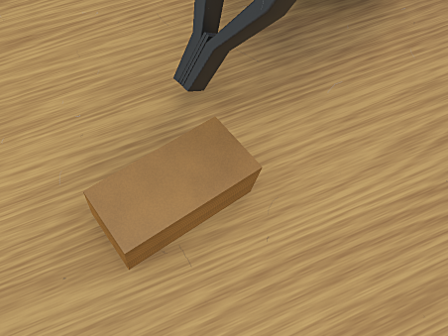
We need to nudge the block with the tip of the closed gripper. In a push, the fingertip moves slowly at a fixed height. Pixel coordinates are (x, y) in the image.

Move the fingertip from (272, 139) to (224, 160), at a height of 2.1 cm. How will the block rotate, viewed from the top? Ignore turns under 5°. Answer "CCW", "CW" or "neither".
neither
